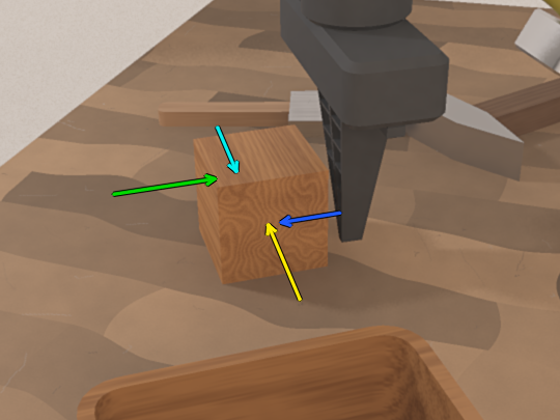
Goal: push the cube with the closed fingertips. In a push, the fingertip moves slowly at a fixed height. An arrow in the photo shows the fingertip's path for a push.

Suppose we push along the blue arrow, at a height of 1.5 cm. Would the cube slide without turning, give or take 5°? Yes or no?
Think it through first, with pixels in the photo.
The push goes from [339, 212] to [281, 222].
In the photo, it goes mostly left.
The center of mass is at [259, 202]. Projected to the push's height, it's at [260, 225].
The push's line passes through the center of mass.
Pushing left, through the center of mass, slides it with almost no turn.
Answer: Yes
